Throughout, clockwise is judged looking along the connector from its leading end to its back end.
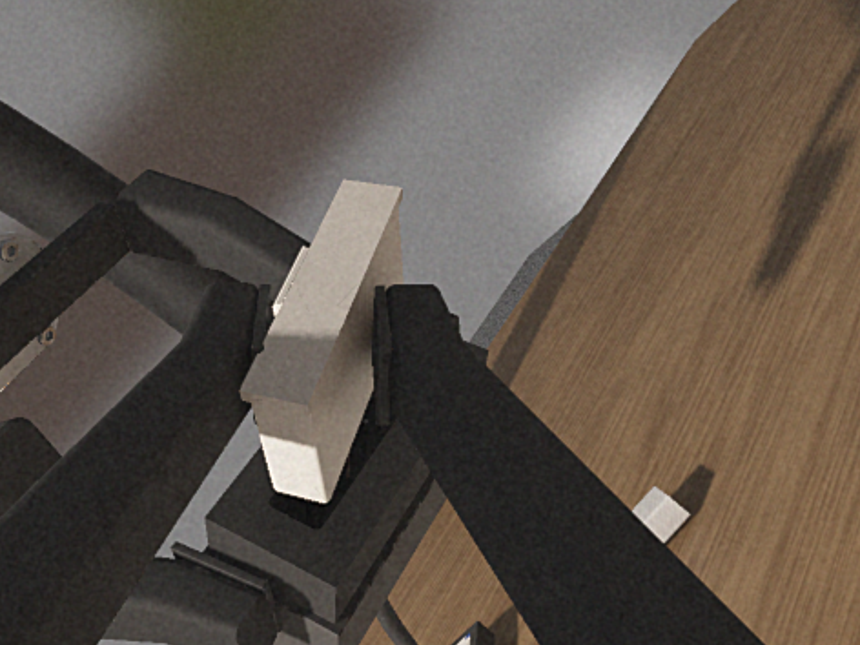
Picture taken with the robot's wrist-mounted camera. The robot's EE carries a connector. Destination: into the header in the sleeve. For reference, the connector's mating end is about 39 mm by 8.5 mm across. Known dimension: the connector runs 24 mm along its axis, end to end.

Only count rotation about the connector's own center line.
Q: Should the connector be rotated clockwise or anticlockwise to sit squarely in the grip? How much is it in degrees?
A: 19.0 deg clockwise
